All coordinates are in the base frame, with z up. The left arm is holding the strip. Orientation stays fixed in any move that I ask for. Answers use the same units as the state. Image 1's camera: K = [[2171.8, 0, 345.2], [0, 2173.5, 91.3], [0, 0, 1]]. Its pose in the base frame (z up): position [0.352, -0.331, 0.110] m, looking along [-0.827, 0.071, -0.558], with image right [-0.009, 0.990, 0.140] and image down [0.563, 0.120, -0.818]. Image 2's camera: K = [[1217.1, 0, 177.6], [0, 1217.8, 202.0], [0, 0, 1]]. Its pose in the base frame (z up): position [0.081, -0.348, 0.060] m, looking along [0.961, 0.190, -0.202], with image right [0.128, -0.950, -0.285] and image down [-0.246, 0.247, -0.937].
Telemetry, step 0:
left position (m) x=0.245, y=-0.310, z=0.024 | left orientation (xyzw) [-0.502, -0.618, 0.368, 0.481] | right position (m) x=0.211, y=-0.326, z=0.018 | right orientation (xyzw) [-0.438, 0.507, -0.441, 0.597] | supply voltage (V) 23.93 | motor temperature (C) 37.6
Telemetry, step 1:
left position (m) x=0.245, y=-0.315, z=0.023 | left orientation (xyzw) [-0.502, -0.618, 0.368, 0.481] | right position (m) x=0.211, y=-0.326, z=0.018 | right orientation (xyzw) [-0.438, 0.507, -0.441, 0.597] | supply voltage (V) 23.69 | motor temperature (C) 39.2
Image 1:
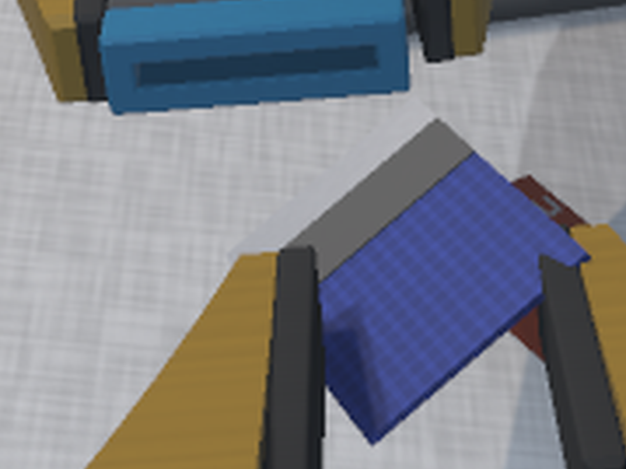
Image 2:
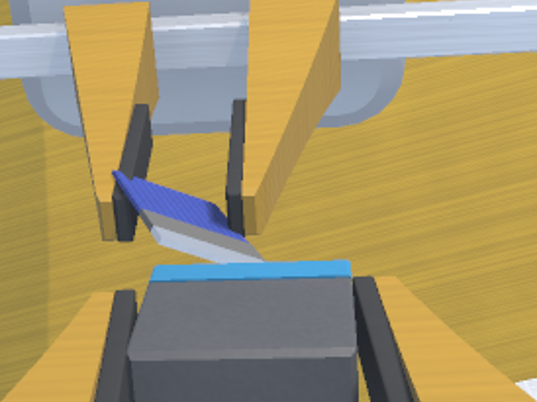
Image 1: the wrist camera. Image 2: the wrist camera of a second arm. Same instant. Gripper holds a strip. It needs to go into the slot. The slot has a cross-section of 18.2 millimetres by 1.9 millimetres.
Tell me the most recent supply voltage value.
23.69 V
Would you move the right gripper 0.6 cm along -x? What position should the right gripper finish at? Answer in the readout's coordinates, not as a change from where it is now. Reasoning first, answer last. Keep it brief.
Now at x=0.211, y=-0.326, z=0.018
Move by x=-0.006, y=0.000, z=0.000
x: 0.211 - 0.006 = 0.205
y: -0.326 + 0.000 = -0.326
z: 0.018 + 0.000 = 0.018
Final answer: x=0.205, y=-0.326, z=0.018
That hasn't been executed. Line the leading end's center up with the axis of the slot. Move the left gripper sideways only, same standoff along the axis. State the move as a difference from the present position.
x=0.000, y=-0.005, z=0.001
